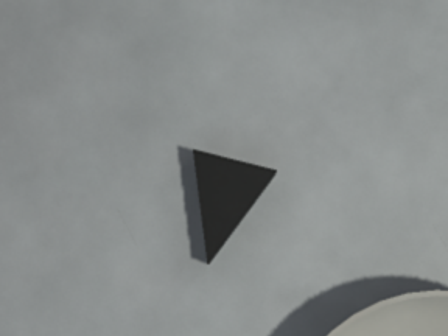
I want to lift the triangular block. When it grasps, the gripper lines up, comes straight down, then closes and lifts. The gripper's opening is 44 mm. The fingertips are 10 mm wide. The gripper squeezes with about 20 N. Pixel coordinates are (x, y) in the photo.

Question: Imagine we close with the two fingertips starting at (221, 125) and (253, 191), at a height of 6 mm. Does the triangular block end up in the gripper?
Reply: No.
